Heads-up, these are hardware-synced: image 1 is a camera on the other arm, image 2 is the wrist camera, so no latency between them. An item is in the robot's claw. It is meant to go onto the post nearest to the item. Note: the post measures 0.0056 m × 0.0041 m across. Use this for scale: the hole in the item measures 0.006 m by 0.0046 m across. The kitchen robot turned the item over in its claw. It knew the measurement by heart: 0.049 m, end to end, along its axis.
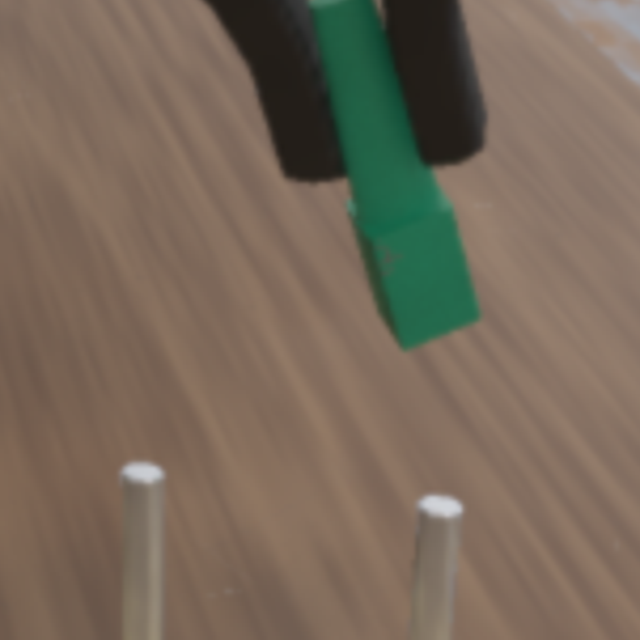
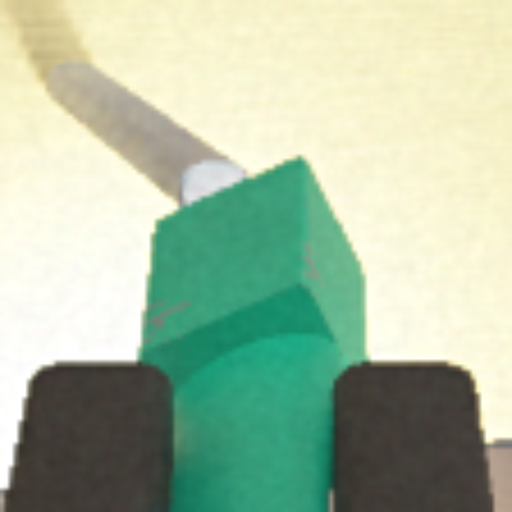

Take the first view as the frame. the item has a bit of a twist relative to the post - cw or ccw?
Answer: ccw

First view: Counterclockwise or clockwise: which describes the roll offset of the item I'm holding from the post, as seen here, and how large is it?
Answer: Counterclockwise, 26°.

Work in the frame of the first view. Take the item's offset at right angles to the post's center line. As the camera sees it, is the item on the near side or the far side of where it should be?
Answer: the far side

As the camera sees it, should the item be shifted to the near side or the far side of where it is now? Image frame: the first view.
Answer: the near side

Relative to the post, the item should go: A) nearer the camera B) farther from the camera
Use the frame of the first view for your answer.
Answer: A

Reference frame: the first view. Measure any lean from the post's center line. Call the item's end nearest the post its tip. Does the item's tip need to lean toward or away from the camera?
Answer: It needs to lean toward the camera.

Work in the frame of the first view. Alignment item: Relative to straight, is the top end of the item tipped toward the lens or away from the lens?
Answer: The top end is tipped 14° toward the lens.

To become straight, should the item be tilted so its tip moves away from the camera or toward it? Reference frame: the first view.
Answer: It should be tilted so its tip moves toward the camera.

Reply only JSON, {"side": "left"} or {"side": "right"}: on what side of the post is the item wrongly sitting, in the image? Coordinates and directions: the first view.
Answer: {"side": "left"}

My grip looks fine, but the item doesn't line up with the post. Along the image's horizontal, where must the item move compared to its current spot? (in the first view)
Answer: To the right of it.

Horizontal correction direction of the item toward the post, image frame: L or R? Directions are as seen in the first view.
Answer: R

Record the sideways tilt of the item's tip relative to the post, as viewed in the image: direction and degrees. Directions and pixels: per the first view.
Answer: Right, 14°

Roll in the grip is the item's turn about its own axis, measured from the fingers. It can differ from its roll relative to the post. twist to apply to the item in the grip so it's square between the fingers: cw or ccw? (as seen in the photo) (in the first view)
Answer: cw

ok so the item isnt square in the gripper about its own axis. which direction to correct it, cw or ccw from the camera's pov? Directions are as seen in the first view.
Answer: cw

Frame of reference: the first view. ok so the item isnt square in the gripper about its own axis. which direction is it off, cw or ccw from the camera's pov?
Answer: ccw
